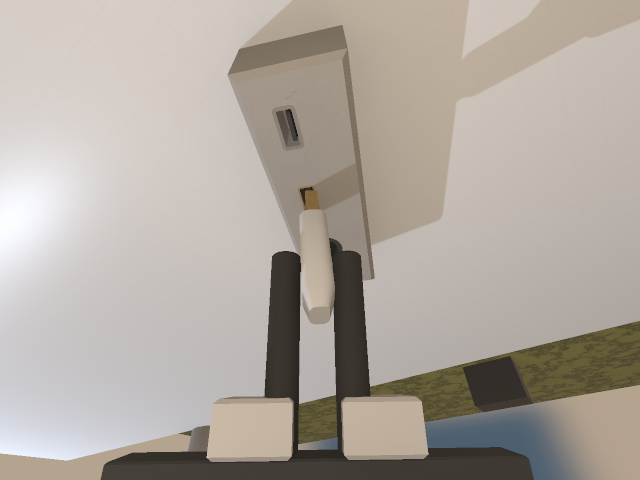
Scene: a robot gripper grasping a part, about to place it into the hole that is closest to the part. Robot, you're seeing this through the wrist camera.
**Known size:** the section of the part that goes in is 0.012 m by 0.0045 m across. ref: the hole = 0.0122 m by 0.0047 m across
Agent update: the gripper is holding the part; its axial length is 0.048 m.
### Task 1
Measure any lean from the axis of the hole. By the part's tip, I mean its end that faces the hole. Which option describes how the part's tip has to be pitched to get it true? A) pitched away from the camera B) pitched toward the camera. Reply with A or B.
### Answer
B

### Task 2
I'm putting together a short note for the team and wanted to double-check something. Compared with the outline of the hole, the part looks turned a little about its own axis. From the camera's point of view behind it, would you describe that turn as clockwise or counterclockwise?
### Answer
Clockwise

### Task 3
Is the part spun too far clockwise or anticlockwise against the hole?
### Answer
clockwise

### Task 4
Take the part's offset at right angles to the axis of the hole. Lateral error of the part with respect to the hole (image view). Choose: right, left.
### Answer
Right

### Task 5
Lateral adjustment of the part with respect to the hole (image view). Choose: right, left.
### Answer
Left

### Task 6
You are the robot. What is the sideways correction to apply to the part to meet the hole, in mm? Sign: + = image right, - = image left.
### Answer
-0.8 mm

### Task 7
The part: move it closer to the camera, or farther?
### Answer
Closer

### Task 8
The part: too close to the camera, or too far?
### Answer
Too far

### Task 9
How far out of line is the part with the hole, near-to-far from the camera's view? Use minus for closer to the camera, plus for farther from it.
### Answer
+0.8 mm

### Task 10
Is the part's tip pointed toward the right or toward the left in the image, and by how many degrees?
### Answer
Toward the left, 3°

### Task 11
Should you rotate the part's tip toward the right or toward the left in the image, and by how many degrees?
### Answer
Toward the right, 3°
